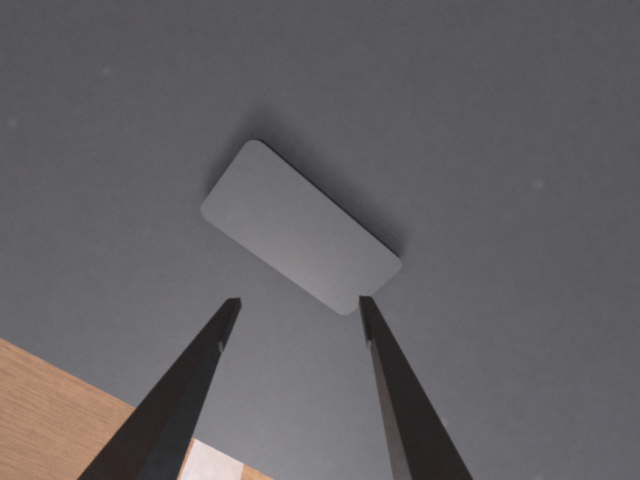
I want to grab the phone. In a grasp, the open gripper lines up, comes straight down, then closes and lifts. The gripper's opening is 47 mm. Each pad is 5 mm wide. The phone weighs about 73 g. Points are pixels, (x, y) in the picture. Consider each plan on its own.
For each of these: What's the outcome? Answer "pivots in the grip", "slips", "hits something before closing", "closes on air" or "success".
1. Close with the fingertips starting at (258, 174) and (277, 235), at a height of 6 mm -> hits something before closing
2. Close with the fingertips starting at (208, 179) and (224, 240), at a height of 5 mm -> slips
